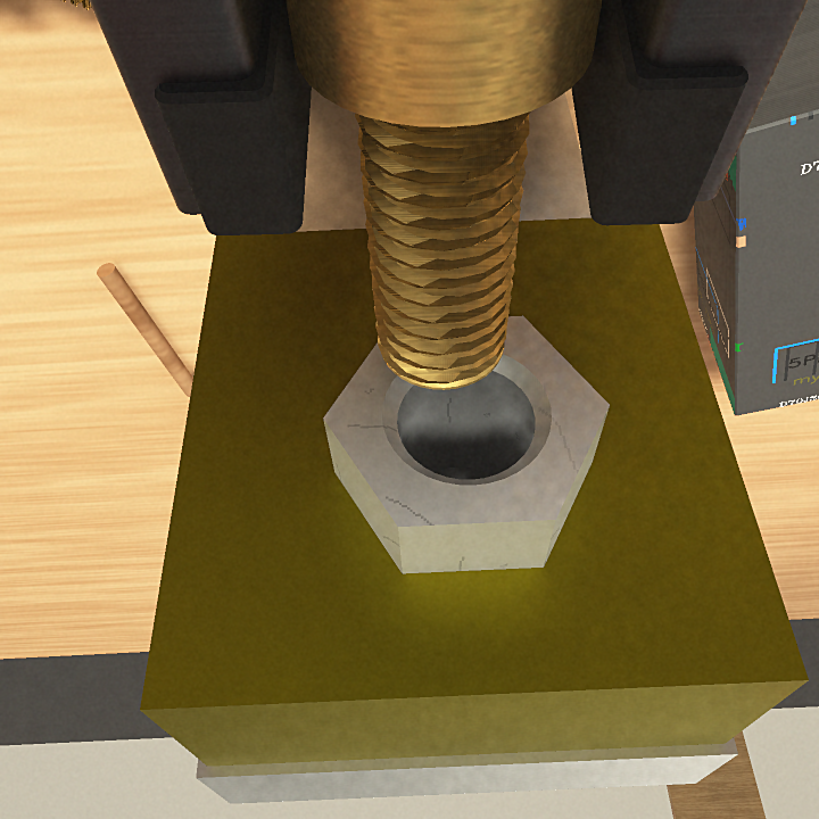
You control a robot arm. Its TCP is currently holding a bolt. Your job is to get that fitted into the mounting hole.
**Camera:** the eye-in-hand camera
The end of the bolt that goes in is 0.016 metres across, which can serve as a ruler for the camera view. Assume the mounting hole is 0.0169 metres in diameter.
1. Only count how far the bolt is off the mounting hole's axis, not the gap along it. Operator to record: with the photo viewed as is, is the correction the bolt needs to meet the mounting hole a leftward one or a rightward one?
Rightward

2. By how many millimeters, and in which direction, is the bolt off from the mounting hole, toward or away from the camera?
7.8 mm away from the camera

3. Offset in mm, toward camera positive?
-7.8 mm
